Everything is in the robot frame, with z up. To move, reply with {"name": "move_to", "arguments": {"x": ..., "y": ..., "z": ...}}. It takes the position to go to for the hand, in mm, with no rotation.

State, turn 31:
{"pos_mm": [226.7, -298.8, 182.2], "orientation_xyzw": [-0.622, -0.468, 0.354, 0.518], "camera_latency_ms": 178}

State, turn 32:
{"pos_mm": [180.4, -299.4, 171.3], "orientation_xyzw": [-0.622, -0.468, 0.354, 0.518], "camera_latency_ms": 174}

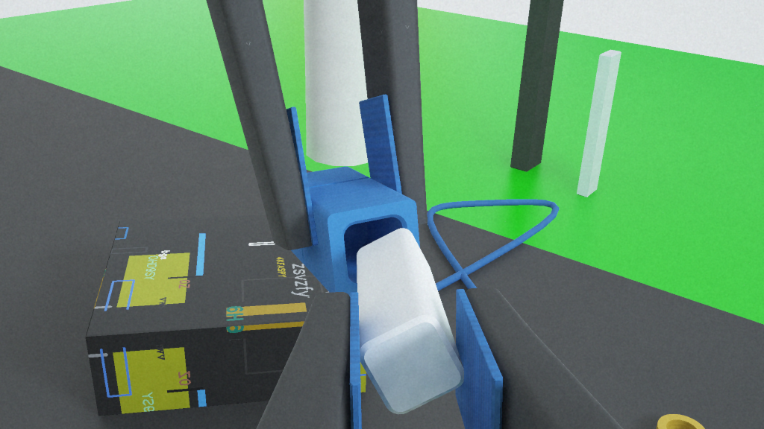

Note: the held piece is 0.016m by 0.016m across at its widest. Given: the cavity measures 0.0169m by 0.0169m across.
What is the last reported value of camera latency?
174 ms
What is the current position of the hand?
[180.4, -299.4, 171.3]
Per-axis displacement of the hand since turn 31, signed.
[-46.3, -0.6, -10.9]
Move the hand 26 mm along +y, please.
{"name": "move_to", "arguments": {"x": 180.4, "y": -273.4, "z": 171.3}}
